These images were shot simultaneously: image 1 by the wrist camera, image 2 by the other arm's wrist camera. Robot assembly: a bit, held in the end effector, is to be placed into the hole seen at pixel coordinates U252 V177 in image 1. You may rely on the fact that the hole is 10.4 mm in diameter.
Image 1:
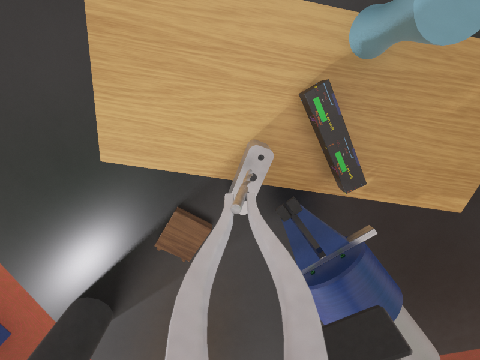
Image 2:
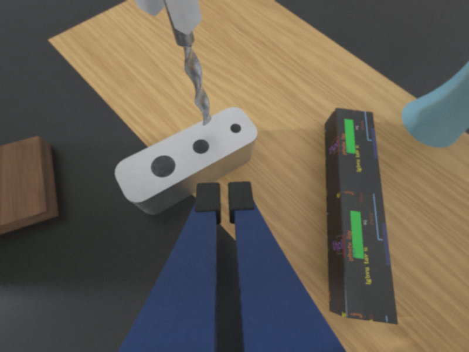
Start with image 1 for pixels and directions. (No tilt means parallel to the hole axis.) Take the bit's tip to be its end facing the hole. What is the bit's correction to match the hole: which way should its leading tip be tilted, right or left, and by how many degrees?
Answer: Left, 10 degrees
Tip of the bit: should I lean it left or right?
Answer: Left.
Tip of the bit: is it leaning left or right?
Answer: Right.
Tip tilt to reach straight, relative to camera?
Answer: 4° toward the camera.
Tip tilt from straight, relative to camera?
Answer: 4° away from the camera.
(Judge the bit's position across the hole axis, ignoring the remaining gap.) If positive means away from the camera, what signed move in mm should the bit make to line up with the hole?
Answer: +11 mm
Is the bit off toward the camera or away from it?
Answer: toward
